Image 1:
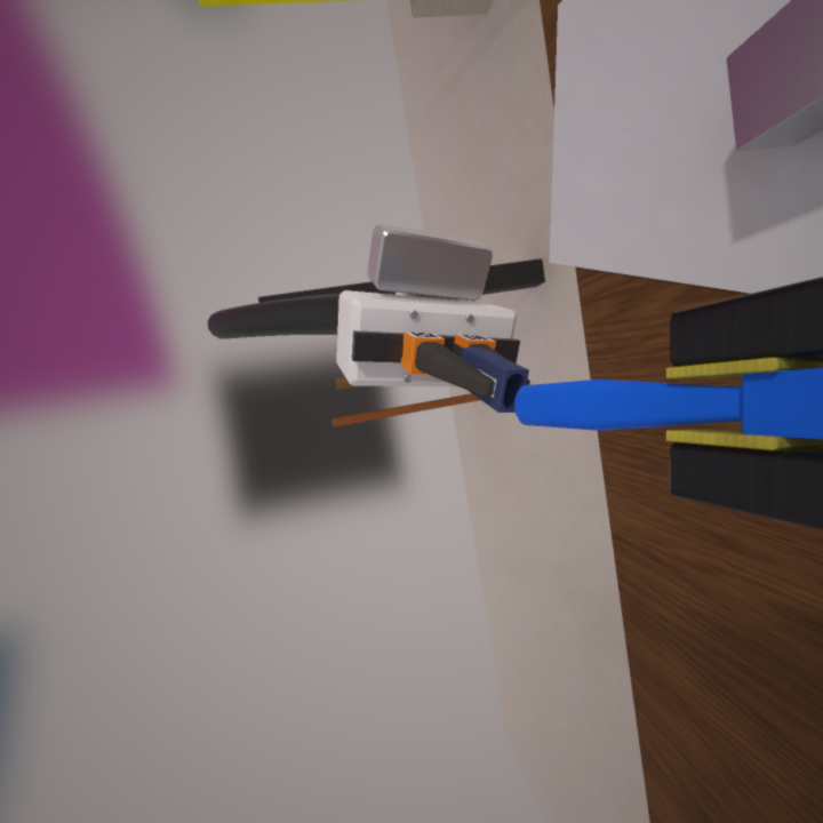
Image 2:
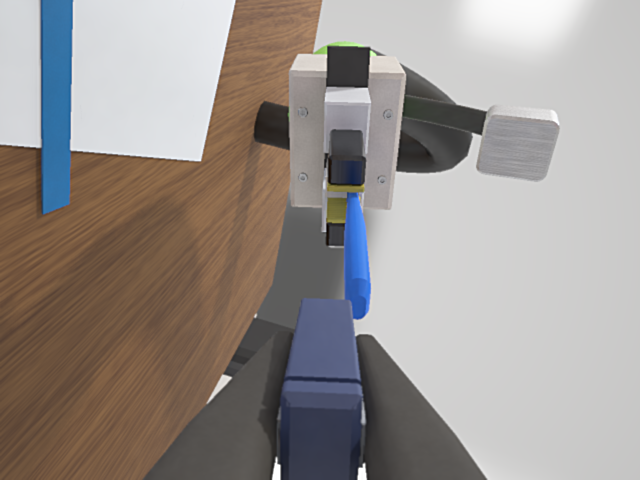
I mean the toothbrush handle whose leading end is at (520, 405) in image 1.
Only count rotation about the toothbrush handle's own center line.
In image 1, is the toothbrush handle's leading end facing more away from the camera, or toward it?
Away
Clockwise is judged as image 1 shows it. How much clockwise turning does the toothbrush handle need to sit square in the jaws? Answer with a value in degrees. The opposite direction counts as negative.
0
